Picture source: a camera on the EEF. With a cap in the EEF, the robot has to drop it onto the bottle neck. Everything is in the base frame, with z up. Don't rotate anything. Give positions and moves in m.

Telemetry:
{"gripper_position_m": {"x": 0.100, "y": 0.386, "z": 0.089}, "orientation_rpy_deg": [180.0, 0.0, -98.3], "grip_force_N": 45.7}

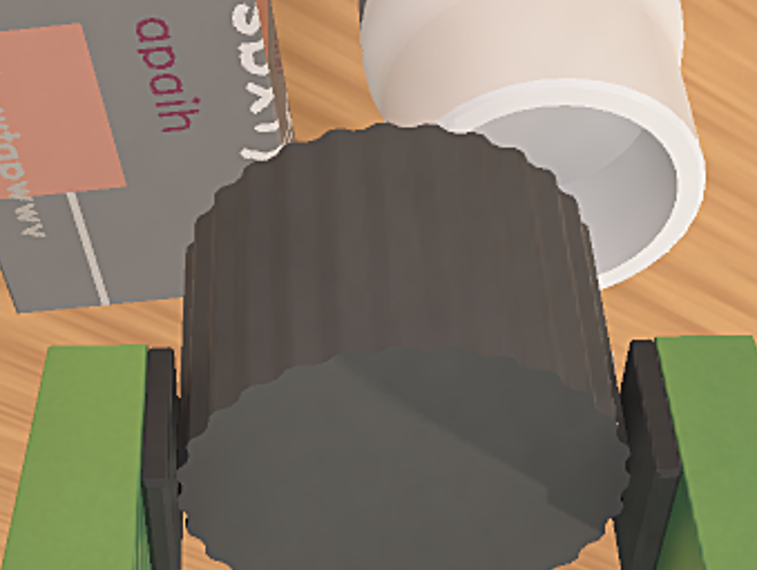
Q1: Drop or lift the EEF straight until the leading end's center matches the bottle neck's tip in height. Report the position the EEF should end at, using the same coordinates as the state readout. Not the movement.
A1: {"x": 0.100, "y": 0.386, "z": 0.078}

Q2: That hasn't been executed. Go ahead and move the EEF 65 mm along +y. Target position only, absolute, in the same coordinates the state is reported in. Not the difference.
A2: {"x": 0.100, "y": 0.451, "z": 0.089}
